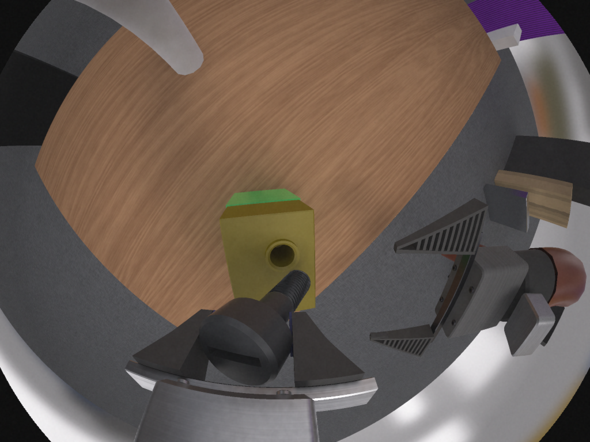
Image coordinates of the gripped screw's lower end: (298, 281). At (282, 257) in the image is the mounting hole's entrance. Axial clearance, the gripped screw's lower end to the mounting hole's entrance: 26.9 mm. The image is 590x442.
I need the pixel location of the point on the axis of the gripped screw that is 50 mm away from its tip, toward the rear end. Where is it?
(271, 313)
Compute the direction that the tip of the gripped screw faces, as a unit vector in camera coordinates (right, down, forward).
[0.31, -0.09, 0.95]
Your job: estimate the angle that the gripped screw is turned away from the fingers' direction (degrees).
24.7°
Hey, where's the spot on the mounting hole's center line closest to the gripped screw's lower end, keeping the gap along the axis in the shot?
(288, 272)
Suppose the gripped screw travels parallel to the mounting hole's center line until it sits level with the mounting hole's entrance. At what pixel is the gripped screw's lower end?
(291, 265)
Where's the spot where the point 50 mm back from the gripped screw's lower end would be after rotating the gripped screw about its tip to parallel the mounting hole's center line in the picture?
(318, 326)
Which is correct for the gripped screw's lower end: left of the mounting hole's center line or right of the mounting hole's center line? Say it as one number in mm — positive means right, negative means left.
4.4
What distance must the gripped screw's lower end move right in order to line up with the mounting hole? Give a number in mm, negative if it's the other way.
-4.4
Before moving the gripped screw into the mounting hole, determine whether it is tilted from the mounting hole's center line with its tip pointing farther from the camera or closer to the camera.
farther
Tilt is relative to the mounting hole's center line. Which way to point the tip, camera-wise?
Toward the camera.
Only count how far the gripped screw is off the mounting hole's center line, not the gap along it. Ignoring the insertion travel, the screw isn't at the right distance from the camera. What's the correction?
Bring it closer to the camera.
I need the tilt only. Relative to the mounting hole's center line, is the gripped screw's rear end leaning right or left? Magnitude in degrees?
left, 24.9°
